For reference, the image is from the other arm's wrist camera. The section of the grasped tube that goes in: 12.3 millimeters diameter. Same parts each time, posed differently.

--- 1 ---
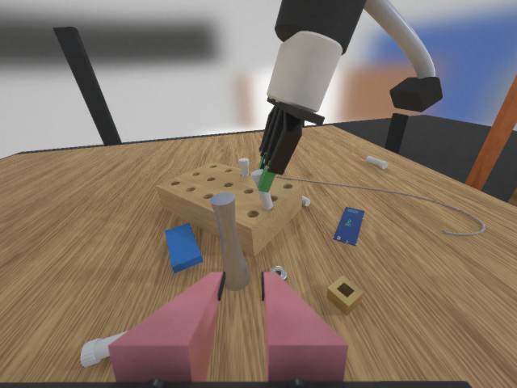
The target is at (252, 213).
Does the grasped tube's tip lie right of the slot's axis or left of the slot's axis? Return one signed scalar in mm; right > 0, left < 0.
18
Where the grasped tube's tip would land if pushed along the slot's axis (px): (268, 207)
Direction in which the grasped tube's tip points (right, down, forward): [0.25, 0.84, 0.48]

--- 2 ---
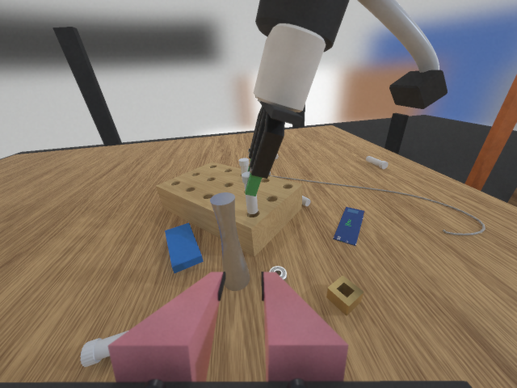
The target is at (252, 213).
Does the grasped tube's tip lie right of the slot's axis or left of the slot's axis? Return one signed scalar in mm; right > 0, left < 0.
0
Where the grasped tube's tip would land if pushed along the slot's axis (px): (252, 213)
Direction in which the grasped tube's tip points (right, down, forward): [0.06, 0.87, 0.49]

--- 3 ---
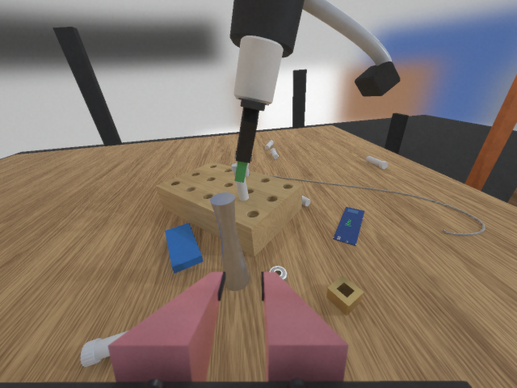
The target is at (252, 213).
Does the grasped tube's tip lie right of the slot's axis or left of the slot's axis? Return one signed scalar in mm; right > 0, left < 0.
-8
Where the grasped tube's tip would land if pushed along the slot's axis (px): (244, 199)
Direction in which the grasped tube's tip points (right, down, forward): [0.14, 0.90, 0.41]

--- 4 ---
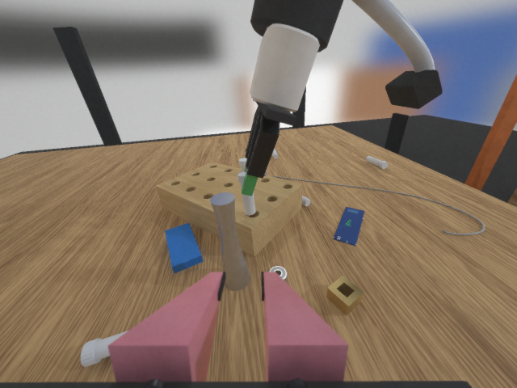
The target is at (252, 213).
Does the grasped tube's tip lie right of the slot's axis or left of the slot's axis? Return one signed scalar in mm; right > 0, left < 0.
-3
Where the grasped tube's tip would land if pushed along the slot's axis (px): (250, 215)
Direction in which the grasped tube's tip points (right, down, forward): [0.10, 0.91, 0.40]

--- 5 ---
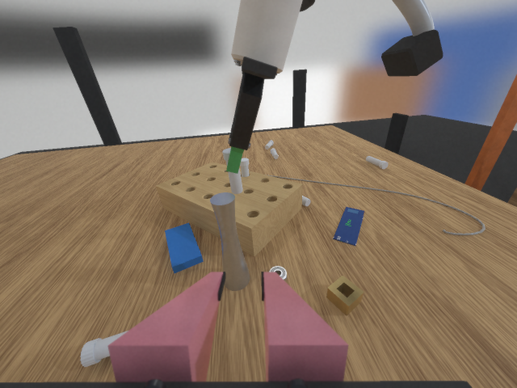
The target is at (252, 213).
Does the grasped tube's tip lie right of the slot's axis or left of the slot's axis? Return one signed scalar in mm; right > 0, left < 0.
-14
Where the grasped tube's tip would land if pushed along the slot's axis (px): (240, 214)
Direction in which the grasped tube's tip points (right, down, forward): [0.09, 0.85, 0.52]

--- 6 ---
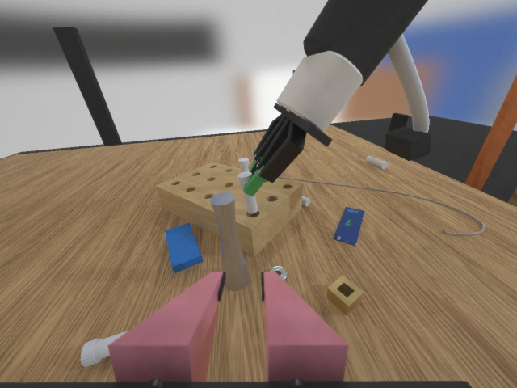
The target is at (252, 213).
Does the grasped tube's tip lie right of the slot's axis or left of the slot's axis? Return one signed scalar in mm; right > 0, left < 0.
0
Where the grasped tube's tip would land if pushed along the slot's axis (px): (253, 212)
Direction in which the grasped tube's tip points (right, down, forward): [0.17, 0.86, 0.47]

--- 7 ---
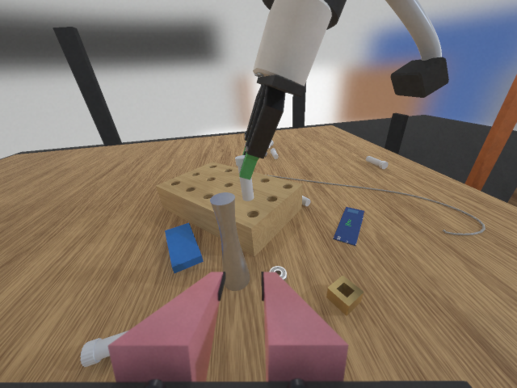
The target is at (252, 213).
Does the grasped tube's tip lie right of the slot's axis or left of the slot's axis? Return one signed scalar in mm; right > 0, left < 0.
-3
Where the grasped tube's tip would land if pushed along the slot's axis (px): (250, 215)
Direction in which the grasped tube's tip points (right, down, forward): [0.10, 0.91, 0.39]

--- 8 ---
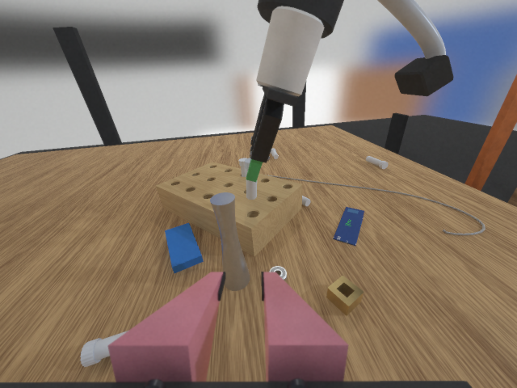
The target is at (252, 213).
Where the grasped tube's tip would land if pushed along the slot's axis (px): (252, 206)
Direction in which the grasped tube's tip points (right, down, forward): [-0.03, 0.84, 0.53]
